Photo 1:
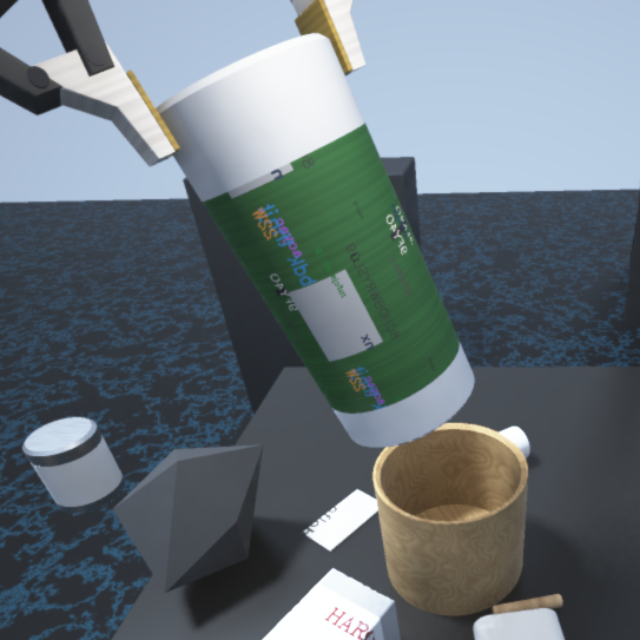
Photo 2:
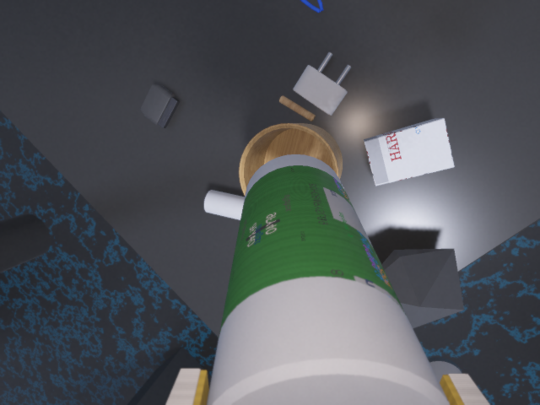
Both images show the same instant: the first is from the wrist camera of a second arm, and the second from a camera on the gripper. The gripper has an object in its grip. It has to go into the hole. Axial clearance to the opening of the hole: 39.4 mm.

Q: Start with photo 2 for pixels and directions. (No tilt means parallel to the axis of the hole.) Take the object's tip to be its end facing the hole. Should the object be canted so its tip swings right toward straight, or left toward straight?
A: Right
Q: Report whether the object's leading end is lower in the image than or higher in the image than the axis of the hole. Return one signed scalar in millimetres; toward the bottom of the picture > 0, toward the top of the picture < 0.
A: 8.7
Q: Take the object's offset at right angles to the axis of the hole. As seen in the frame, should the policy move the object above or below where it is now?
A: Above
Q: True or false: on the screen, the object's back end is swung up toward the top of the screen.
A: False
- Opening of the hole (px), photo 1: (450, 467)
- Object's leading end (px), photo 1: (411, 404)
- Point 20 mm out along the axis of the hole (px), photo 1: (448, 435)
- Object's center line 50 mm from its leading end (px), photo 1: (361, 307)
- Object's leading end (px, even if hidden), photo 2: (293, 200)
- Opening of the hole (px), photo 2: (286, 175)
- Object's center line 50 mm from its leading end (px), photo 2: (300, 246)
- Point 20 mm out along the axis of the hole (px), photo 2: (280, 180)
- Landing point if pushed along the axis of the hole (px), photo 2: (304, 188)
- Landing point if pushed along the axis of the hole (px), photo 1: (418, 471)
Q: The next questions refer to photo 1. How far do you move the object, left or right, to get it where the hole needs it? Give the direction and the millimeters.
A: 16.2 mm right
